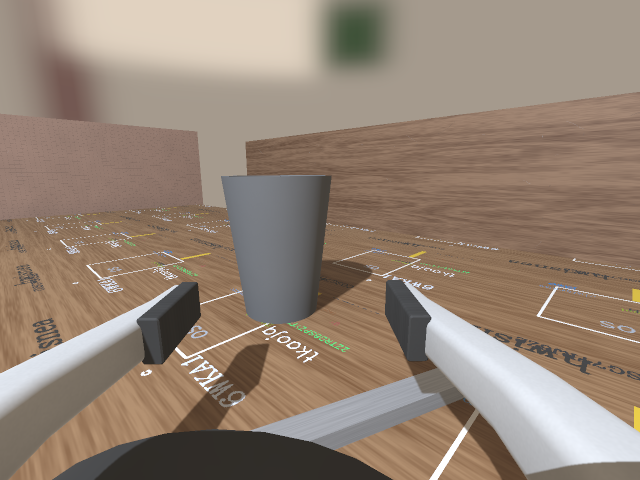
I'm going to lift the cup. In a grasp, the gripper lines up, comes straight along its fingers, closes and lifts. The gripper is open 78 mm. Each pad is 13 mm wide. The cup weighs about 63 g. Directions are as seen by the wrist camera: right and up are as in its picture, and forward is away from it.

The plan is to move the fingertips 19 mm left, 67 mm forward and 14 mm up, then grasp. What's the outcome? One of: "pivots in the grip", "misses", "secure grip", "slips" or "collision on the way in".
slips

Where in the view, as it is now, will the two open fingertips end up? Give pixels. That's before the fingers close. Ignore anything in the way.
(210, 256) and (333, 255)

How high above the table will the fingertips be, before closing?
46 mm
